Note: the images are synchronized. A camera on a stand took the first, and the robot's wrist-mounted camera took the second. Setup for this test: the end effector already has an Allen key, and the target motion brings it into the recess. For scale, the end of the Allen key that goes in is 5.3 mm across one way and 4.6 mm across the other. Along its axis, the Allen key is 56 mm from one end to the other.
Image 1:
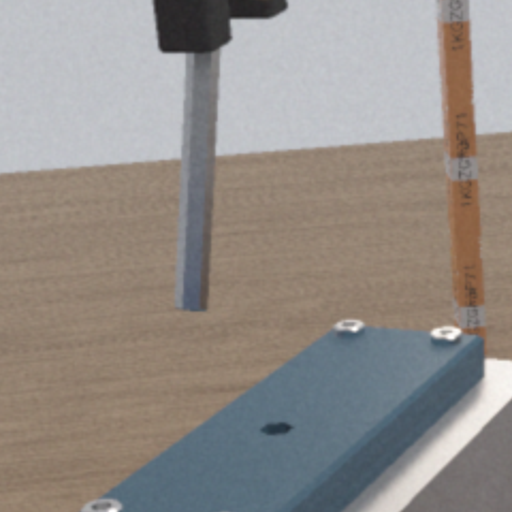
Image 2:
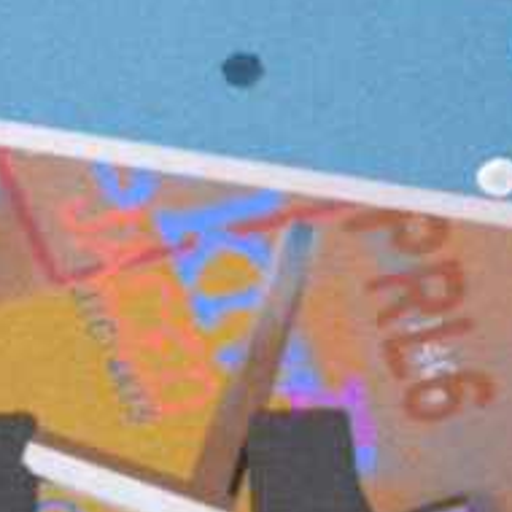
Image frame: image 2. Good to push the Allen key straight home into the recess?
No. Swing the Allen key's tail end 14 degrees right and 7 degrees to the far side, pivoting on its leading end. Shift the Allen key 5 mm left and 11 mm to the near side. Then guide it straight in.
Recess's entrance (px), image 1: (276, 428)
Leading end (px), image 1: (191, 310)
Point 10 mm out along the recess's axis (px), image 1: (270, 373)
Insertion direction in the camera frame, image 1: [0.04, 0.92, 0.40]
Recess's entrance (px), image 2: (242, 70)
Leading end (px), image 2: (300, 235)
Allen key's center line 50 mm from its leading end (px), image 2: (212, 491)
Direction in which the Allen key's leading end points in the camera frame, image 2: [0.25, -0.54, 0.81]
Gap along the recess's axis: 23 mm
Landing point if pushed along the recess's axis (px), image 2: (287, 132)
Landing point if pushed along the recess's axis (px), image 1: (207, 442)
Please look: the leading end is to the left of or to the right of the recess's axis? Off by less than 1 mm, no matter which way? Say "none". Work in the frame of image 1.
Left
